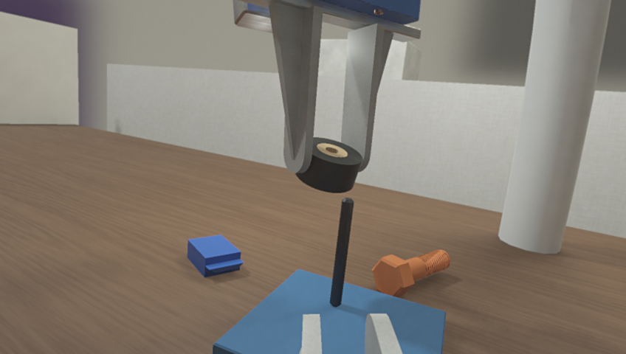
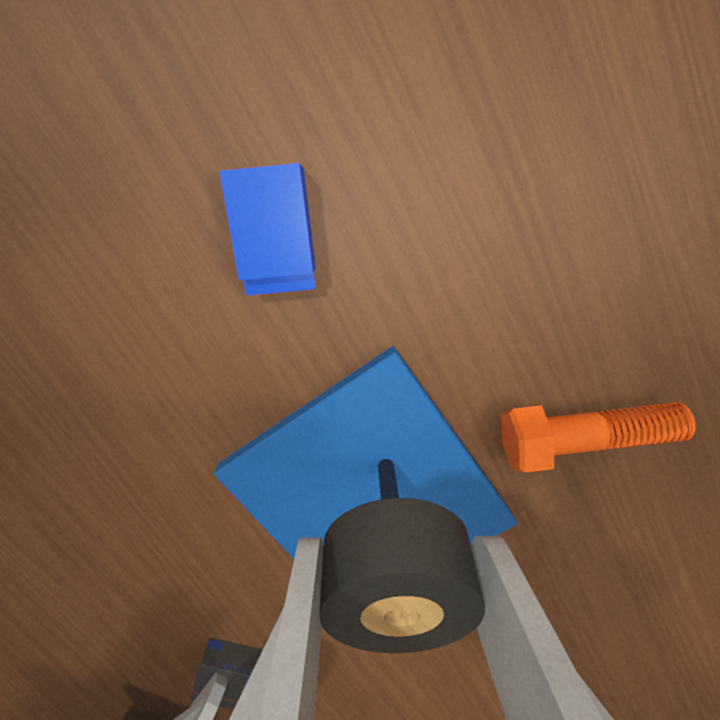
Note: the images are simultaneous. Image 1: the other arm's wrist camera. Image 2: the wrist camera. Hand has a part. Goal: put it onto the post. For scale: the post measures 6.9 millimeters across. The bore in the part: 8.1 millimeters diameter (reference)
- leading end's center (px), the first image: (323, 177)
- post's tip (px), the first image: (348, 198)
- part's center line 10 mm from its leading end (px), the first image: (328, 163)
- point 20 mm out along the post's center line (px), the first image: (352, 163)
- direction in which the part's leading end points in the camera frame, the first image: [-0.25, 0.88, 0.41]
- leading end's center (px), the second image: (395, 541)
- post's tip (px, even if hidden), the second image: (401, 586)
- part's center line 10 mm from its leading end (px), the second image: (398, 579)
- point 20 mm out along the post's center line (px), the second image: (409, 652)
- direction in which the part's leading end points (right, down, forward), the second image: [-0.02, -0.58, 0.82]
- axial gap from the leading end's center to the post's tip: 6.9 mm
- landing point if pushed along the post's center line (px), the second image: (392, 523)
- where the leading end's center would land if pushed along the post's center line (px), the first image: (322, 189)

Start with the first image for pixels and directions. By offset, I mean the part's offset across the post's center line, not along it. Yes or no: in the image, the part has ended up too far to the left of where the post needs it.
Yes

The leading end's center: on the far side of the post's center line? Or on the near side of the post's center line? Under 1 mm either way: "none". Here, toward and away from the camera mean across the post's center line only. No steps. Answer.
far side

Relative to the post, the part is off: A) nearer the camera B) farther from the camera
B

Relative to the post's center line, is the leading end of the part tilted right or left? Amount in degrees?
left, 10°

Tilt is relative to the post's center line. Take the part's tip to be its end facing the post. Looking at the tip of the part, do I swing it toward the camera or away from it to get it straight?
Toward

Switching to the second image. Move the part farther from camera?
Yes

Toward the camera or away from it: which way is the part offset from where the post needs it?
Toward

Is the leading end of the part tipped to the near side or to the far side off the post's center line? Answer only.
near side

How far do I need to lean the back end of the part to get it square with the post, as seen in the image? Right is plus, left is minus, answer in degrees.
2°

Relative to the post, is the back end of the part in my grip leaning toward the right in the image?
No
